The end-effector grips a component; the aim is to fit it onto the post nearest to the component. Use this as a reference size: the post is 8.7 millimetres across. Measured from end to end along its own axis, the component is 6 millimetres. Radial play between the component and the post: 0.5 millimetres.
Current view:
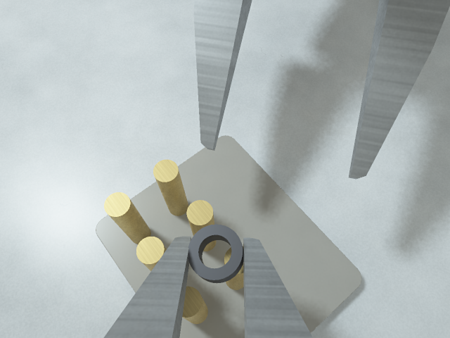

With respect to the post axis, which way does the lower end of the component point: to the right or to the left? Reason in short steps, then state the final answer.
Lower end at (217,255)
10 mm back along its center line: (212,247)
If it were straight, that would be at (217,247)
The difference has a component of 4.4 px to the left
At about 3.62 px/mm, that's 4.4 / 3.62 = 1.2 mm
Its rear end leans asin(1.2 / 10) = 7° that way, so its lower end points to the right
Answer: Right
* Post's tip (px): (238,259)
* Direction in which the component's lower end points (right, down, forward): [0.13, 0.43, 0.89]

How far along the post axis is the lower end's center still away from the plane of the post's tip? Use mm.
Can't tell exactly from nearly end-on: roughly 0 to 12 mm. A look from the side would help.
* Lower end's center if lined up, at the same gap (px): (238,256)
